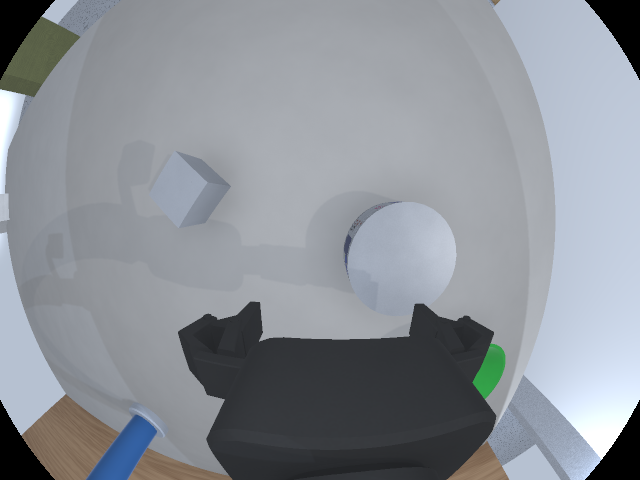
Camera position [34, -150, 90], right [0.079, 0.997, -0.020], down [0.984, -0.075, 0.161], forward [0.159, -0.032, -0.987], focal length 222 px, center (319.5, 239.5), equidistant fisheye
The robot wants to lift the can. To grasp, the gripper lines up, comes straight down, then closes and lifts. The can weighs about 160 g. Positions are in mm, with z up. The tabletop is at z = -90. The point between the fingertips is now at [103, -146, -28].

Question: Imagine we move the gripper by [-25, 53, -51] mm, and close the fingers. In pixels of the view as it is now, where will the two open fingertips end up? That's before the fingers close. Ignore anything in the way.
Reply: [340, 254] and [447, 255]

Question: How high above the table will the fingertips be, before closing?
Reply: 11 mm

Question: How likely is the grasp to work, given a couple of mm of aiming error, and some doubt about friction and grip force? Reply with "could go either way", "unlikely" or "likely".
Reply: likely

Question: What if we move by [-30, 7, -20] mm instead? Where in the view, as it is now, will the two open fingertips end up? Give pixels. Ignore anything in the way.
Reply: [273, 262] and [413, 264]

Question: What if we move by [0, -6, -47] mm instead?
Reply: [269, 290] and [384, 293]

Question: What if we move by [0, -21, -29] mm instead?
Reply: [245, 299] and [371, 304]

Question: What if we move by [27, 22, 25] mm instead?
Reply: [297, 378] and [451, 367]
